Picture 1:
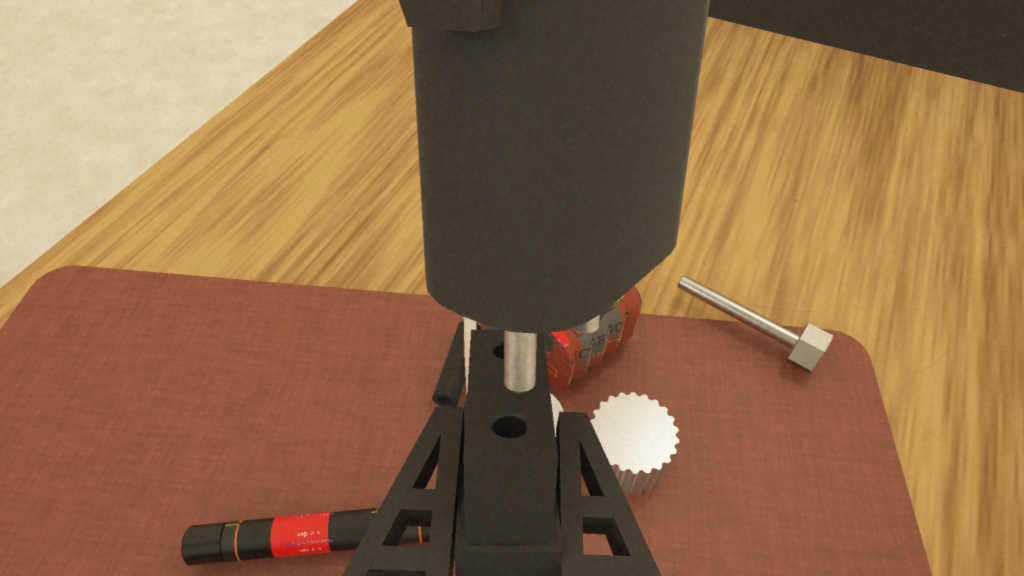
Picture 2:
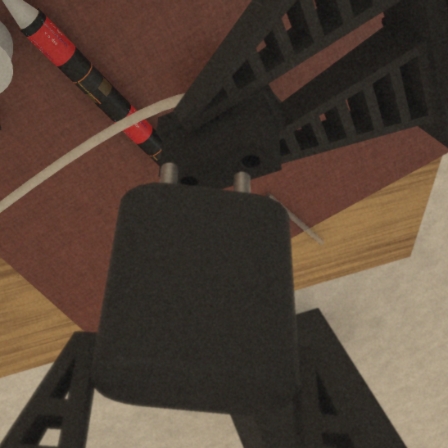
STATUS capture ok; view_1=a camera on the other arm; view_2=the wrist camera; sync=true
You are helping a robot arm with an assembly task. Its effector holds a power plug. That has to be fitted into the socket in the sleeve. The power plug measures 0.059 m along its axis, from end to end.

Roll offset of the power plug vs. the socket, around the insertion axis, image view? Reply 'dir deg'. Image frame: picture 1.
cw 36

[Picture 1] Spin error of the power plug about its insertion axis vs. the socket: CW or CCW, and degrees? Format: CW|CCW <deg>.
CW 36

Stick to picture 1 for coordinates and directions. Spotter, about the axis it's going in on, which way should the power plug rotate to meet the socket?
Counterclockwise

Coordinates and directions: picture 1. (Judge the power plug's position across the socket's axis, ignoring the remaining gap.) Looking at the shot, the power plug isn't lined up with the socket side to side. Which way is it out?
Right

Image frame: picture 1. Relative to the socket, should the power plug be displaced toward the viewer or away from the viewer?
Toward the viewer

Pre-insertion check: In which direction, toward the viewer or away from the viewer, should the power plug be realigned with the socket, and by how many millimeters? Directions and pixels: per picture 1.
Toward the viewer, 0.8 mm

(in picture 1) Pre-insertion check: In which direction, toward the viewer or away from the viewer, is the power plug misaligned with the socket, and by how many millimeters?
Away from the viewer, 0.8 mm

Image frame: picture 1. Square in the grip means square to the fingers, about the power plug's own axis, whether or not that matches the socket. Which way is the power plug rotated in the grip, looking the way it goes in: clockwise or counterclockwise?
clockwise
